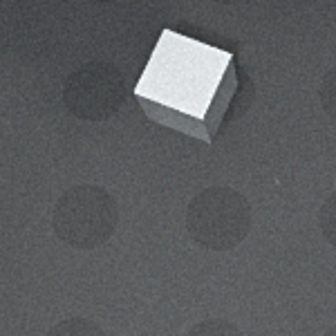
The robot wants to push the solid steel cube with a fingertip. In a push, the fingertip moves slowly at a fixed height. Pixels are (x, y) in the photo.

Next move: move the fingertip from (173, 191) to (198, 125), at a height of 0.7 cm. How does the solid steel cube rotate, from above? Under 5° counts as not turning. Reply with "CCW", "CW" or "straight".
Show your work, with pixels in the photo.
In the photo, it goes mostly up.
The center of mass is at (188, 88). Projected to the push's height, it's at (191, 95).
The push's line passes right of the center of mass.
Pushing up, right of the center of mass, turns it counterclockwise.
Answer: CCW
